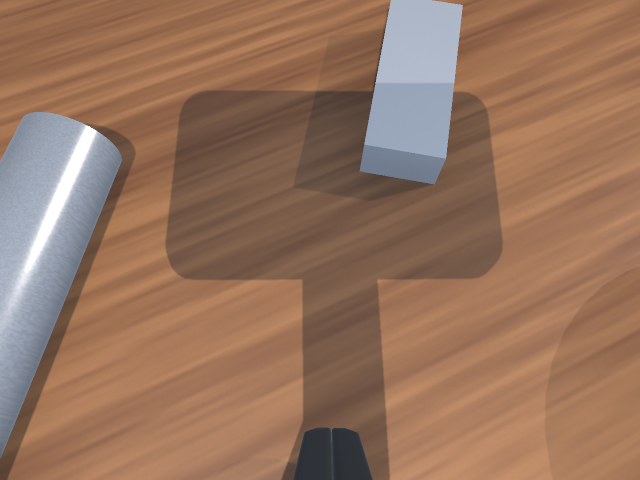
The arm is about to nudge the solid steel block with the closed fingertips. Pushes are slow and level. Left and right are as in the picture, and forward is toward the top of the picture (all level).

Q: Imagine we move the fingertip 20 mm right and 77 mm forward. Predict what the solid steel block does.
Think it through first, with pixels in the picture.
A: The push goes from (330, 441) to (405, 124).
In the picture, it goes mostly up.
The center of mass is at (412, 85).
The push's line passes through the center of mass.
Pushing up, through the center of mass, slides it with almost no turn.
Answer: It slides along with almost no turn.
